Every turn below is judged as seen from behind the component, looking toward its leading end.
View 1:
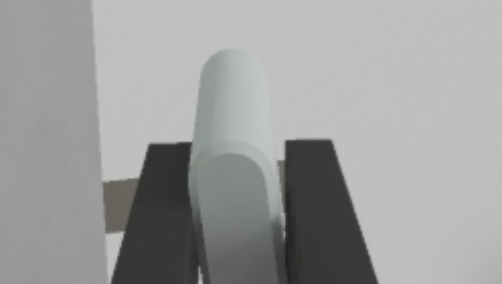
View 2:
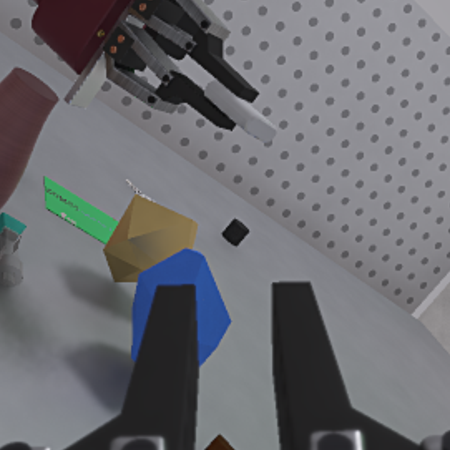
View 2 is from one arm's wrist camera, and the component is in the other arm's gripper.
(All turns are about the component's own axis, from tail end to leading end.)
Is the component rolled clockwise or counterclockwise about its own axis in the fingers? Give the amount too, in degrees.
Counterclockwise, 6°
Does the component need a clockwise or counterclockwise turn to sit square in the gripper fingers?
Clockwise
